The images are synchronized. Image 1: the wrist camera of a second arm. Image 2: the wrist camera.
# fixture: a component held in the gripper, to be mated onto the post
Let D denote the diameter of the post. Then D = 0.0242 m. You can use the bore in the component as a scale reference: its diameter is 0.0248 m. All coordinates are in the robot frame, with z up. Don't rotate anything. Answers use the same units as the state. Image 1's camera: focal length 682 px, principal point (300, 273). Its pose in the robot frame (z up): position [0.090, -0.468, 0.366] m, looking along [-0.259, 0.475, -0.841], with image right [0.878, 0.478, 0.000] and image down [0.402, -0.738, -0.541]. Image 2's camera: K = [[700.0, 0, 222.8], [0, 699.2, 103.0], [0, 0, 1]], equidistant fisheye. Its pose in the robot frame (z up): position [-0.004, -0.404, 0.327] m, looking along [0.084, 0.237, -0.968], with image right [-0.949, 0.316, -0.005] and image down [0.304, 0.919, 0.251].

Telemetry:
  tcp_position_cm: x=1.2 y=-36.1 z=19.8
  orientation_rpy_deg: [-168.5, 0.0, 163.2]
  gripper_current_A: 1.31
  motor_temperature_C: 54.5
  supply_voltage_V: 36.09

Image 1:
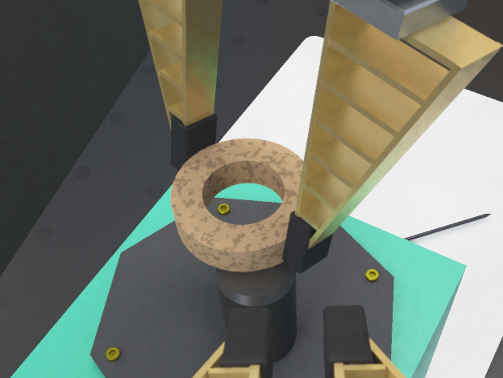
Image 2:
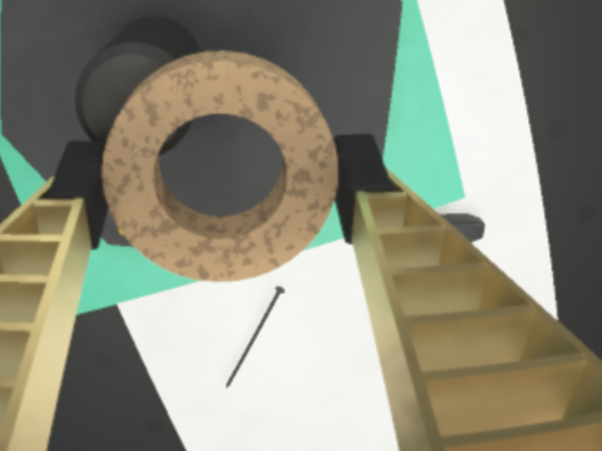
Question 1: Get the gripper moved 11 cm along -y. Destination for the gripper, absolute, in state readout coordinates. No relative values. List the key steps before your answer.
Now at x=1.2 y=-36.1 z=19.8
Move by x=0.0 y=-11.0 z=0.0
x: 1.2 + 0.0 = 1.2
y: -36.1 - 11.0 = -47.1
z: 19.8 + 0.0 = 19.8
Answer: x=1.2 y=-47.1 z=19.8
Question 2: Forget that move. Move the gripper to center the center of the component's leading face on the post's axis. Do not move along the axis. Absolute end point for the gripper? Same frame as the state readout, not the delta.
x=2.5 y=-37.7 z=19.8
